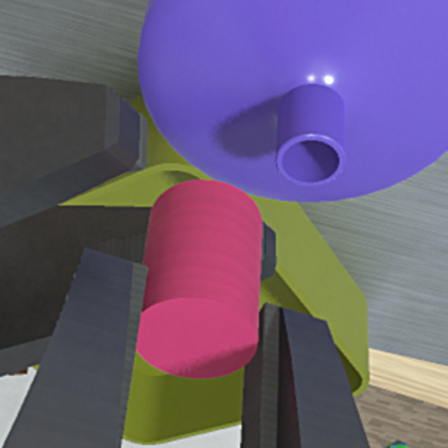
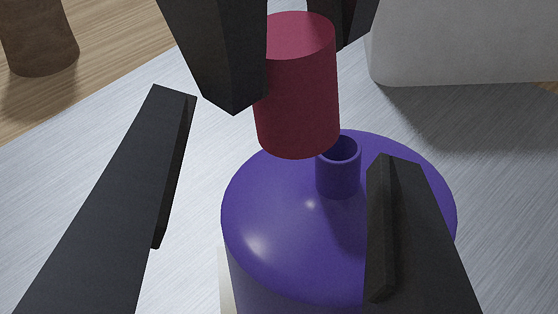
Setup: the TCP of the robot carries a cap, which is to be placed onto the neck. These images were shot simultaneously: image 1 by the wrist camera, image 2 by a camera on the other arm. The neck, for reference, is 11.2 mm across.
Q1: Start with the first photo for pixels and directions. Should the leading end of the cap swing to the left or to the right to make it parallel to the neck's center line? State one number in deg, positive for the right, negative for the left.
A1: +1

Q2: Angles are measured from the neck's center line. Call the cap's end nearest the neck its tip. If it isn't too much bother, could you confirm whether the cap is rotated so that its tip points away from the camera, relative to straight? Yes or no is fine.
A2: Yes

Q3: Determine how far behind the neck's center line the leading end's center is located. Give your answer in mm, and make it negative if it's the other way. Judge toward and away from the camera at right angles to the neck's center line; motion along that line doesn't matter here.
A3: -2.4

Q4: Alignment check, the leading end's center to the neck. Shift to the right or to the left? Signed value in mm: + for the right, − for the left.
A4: +15.6
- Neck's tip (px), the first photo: (310, 161)
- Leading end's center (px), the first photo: (206, 221)
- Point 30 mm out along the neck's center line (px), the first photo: (308, 309)
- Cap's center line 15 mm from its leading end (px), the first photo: (198, 295)
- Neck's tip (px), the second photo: (338, 147)
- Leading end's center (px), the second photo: (298, 132)
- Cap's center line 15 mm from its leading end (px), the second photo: (291, 71)
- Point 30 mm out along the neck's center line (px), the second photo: (340, 39)
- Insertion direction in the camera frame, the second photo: [0.05, 0.72, 0.69]
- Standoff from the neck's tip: 16.4 mm
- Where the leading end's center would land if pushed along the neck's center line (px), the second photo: (300, 188)
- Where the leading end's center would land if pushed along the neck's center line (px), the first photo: (213, 146)

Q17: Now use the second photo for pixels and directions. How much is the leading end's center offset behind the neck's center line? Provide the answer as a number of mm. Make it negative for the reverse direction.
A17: -13.2

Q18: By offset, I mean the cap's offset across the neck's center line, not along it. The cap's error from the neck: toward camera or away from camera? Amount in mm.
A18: Toward camera, 13.2 mm.
